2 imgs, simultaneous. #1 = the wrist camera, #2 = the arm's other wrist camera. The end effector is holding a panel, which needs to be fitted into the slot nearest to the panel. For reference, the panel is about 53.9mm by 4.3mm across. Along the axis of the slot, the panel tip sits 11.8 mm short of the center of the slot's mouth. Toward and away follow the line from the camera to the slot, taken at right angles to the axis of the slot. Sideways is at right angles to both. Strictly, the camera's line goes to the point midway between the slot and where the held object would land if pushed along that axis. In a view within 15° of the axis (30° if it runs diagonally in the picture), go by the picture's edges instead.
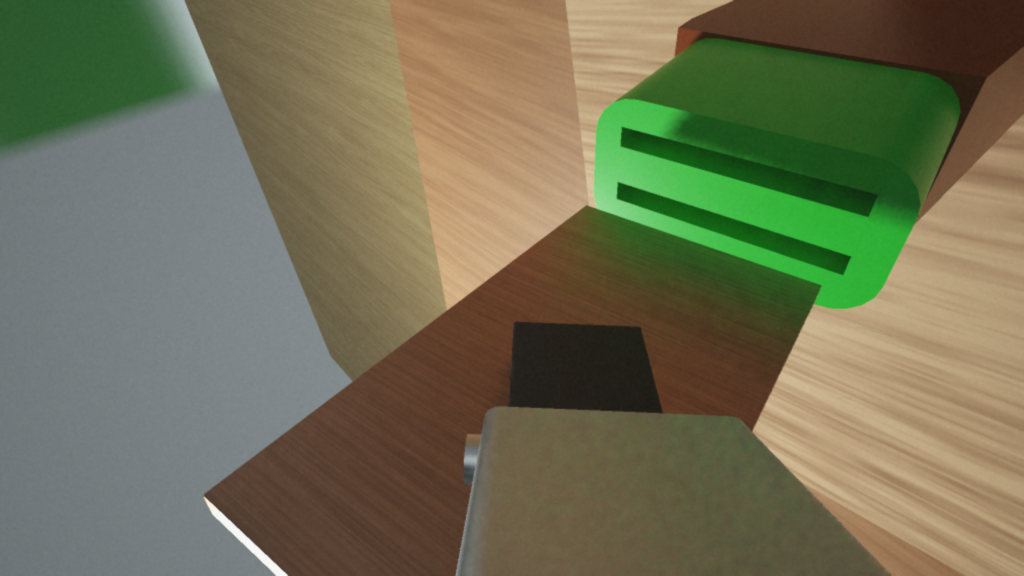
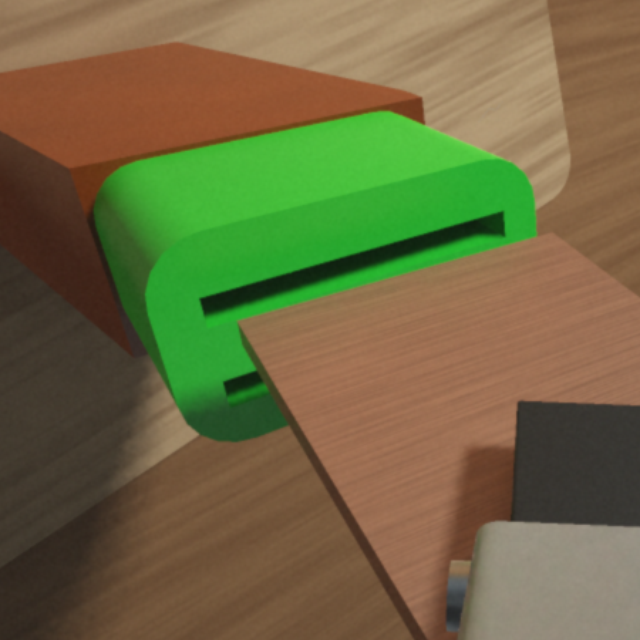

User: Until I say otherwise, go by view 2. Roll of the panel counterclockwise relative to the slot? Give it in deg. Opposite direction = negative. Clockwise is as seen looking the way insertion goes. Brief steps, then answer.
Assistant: Across its tip, its midline runs from (239, 332) to (551, 242)
Matched to the slot, that would run from (239, 334) to (551, 241)
So it's rolled about 1° clockwise
Final answer: -1
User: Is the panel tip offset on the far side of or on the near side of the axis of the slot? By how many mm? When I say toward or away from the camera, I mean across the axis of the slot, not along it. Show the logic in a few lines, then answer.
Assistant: View 2: tip at (409, 283), slot at (367, 264)
View 1: tip at (691, 249), slot at (720, 224)
Let g be the gap along the axis, d the offset away from view 2's camera, and s the offset downward in view 2
s ≈ -1.7 mm
In view 2 it looks 6.9 mm out along the axis: 0.52 g + 0.86 d + 0.01 s = 6.9
In view 1 it looks 8.0 mm out along the axis: 0.61 g - 0.38 d - 0.69 s = 8.0
Solving: g = 11.8 mm, d = 0.9 mm
Final answer: 0.9 mm to the far side
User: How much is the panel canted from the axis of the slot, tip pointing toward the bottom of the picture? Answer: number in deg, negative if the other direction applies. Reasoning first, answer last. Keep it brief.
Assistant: Tip at (409, 283)
30 mm back along its center line: (507, 387)
If it were straight, that would be at (513, 361)
The difference has a component of 23.6 px toward the bottom of the picture
At about 7.57 px/mm, that's 23.6 / 7.57 = 3.1 mm
Its rear end leans asin(3.1 / 30) = 6° that way, so its tip points toward the top of the picture
Final answer: -6
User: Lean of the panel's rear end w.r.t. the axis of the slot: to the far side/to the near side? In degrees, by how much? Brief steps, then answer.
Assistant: If it were straight, the panel would be seen about 34° from end-on
It's seen about 39° from end-on
Its rear end leans 39 - 34 = 5° to the far side, so its tip points to the near side
Final answer: 5° to the far side
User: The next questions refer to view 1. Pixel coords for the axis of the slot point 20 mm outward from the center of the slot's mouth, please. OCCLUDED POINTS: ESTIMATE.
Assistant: (682, 270)
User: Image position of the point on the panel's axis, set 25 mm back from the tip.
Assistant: (642, 304)
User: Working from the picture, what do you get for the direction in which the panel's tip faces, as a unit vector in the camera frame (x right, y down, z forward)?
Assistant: [0.59, -0.47, 0.66]
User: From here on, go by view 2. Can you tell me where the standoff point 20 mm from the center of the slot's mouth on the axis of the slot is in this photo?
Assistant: (423, 307)
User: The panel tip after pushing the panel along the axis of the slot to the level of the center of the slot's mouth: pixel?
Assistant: (377, 259)
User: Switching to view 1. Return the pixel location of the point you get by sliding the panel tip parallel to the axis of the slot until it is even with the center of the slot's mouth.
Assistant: (712, 223)
